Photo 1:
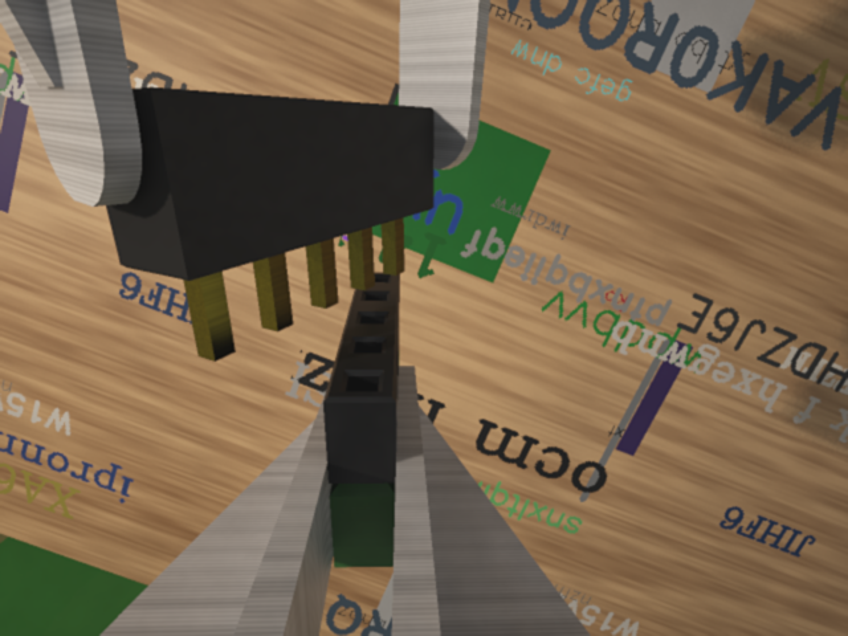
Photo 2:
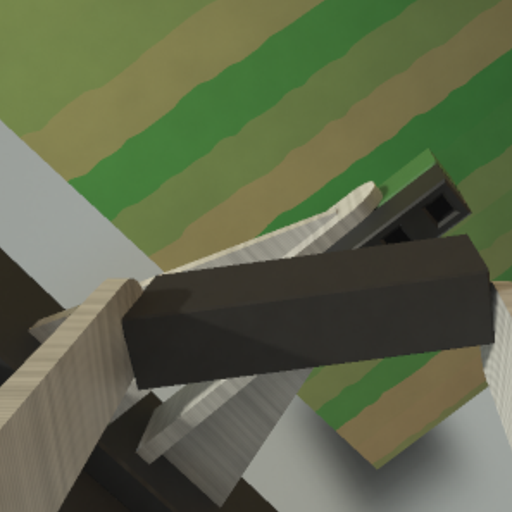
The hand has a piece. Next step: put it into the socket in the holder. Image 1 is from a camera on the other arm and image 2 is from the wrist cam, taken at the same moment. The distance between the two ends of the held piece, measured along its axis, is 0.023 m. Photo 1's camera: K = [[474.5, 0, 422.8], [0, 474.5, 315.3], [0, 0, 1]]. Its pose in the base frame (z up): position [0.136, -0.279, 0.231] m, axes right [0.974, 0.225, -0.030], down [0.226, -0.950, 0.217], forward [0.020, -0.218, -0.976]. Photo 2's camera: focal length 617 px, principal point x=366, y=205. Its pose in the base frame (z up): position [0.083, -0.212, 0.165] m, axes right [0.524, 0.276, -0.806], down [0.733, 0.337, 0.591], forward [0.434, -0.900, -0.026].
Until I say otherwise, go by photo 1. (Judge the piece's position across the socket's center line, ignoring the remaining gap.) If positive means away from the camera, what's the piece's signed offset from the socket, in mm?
-1.7 mm
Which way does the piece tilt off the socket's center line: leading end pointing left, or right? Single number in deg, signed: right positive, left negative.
2
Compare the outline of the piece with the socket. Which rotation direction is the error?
Clockwise
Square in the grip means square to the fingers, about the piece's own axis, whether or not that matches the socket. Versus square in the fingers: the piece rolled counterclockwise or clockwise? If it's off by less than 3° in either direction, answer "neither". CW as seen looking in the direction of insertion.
counterclockwise
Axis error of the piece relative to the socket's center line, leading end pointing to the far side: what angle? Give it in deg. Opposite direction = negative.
-2
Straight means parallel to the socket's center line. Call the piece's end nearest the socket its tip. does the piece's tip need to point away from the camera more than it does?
yes
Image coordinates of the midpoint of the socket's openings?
x=372, y=317
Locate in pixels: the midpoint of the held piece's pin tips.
x=325, y=304
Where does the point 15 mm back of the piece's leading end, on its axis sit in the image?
x=314, y=179
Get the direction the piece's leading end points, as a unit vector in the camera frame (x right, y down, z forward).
[0.01, 0.93, 0.36]
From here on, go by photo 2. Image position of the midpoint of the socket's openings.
x=356, y=273
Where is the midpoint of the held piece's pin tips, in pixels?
x=320, y=262
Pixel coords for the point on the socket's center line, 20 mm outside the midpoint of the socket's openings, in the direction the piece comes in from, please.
x=357, y=338
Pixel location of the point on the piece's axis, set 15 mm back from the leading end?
x=314, y=303
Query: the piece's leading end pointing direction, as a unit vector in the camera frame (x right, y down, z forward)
[-0.02, -0.25, 0.97]
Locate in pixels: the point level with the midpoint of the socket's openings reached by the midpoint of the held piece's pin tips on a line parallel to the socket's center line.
x=321, y=255
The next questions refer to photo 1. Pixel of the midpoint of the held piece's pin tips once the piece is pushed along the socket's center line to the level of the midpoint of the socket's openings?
x=326, y=324
